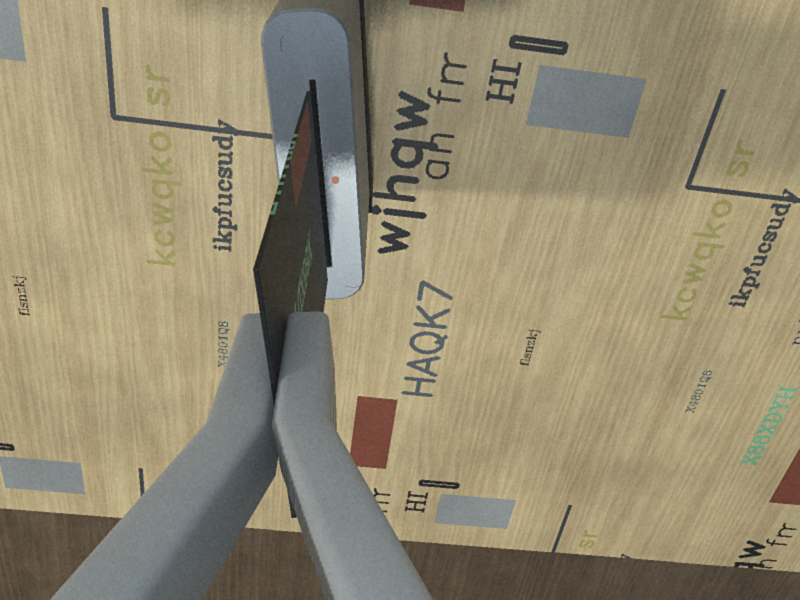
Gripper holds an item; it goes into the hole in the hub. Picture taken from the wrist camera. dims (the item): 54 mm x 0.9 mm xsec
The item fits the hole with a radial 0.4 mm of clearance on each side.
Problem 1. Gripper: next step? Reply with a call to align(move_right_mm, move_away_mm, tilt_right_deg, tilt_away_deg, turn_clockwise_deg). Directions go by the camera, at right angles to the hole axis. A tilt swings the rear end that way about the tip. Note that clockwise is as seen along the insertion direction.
align(0.3, -0.1, 0, 0, 0)
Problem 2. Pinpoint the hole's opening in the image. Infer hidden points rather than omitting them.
(321, 180)
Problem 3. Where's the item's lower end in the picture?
(318, 192)
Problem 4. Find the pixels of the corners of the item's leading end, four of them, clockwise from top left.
(307, 96), (310, 96), (327, 275), (324, 275)
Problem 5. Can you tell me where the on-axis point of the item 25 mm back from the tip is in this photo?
(309, 237)
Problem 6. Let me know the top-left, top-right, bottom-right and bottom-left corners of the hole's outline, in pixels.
(309, 83), (315, 82), (331, 264), (326, 265)
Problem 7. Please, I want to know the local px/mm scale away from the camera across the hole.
3.4
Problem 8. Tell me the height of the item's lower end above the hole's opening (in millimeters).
8
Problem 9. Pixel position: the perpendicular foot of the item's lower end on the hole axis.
(319, 192)
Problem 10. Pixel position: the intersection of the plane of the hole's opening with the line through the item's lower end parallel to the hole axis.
(320, 180)
